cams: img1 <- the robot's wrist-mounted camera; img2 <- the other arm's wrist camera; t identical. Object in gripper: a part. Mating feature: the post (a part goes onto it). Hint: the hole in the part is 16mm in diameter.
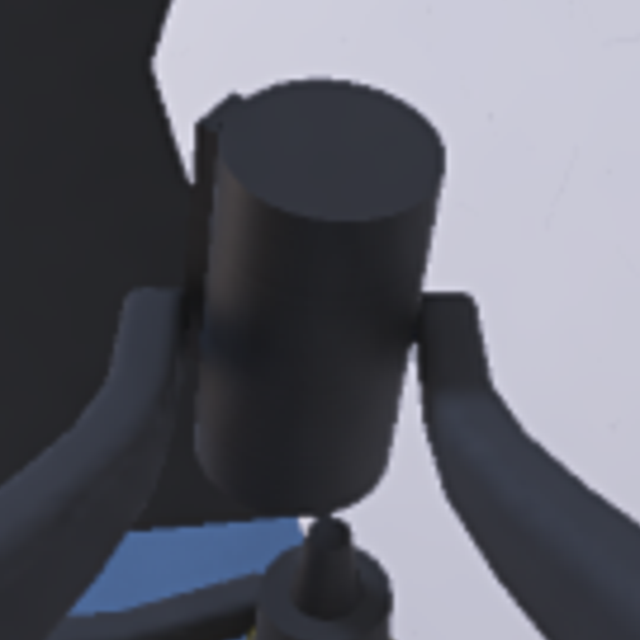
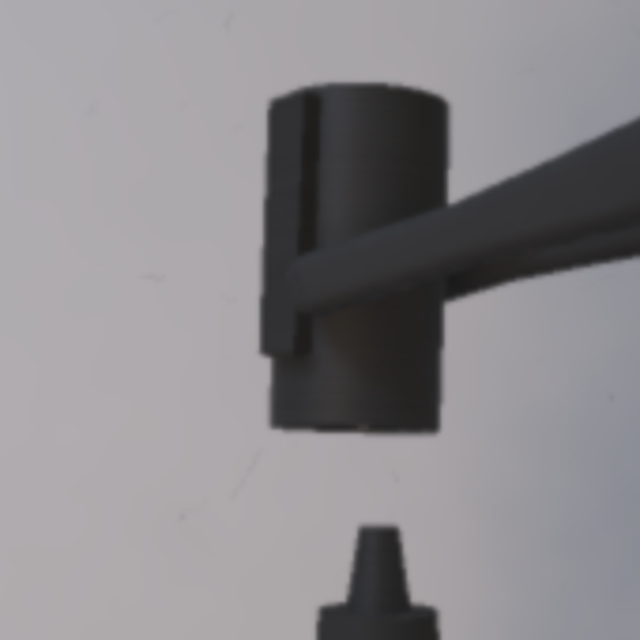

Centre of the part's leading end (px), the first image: (292, 445)
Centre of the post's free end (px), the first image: (329, 533)
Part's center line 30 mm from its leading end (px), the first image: (324, 208)
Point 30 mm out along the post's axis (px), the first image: (341, 315)
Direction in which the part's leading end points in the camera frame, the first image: [-0.09, 0.74, 0.67]
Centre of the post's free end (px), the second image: (379, 526)
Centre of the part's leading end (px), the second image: (354, 430)
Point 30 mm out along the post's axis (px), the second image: (382, 259)
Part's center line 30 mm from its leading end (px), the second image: (363, 162)
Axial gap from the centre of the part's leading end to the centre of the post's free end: 11 mm
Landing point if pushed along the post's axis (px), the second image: (353, 529)
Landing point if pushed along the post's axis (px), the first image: (290, 517)
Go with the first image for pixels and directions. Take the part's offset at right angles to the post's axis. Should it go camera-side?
Yes.
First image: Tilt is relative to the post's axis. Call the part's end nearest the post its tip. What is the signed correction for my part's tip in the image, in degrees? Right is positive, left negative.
4.0°
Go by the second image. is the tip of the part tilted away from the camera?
no
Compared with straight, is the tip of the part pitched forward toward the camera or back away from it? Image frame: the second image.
The tip is pitched forward toward the camera.
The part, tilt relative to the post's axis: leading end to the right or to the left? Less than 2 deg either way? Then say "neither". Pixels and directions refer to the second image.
neither
